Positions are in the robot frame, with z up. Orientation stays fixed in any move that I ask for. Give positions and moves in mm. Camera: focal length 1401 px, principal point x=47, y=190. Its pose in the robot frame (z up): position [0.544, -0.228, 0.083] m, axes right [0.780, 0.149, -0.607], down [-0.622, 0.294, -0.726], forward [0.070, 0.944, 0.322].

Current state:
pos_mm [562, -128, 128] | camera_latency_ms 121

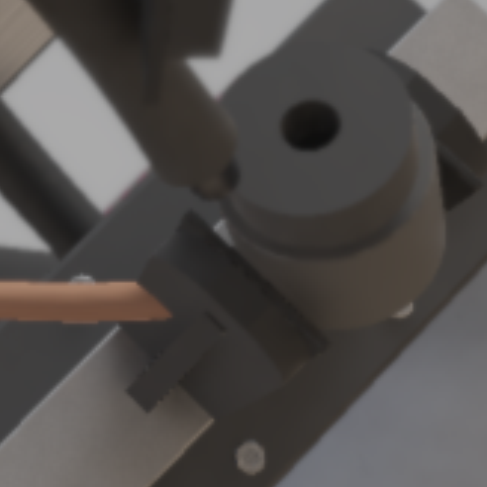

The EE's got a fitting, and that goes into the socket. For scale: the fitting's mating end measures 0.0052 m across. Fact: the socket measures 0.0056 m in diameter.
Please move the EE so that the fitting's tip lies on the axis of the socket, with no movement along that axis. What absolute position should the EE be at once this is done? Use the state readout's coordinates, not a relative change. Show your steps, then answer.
Now at [562, -128, 128]
Move by [11, 0, 0]
x: 562 + 11 = 573
y: -128 + 0 = -128
z: 128 + 0 = 128
Answer: [573, -128, 128]
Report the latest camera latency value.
121 ms
